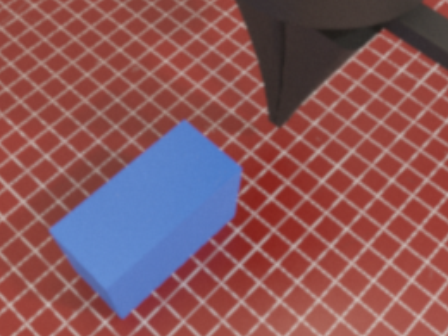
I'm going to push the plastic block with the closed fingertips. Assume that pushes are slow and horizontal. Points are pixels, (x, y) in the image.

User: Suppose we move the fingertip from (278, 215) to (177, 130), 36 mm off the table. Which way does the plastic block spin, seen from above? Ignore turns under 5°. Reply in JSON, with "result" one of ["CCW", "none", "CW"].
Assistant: {"result": "CCW"}
